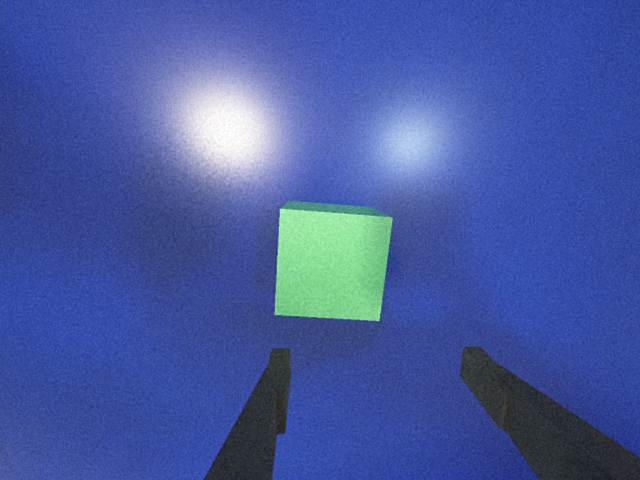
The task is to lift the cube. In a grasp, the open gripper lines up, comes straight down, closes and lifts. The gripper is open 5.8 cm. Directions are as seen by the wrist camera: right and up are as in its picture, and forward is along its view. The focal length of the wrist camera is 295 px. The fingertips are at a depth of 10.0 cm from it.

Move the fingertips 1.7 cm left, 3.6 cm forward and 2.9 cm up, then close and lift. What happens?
It's held firmly, and lifts cleanly.
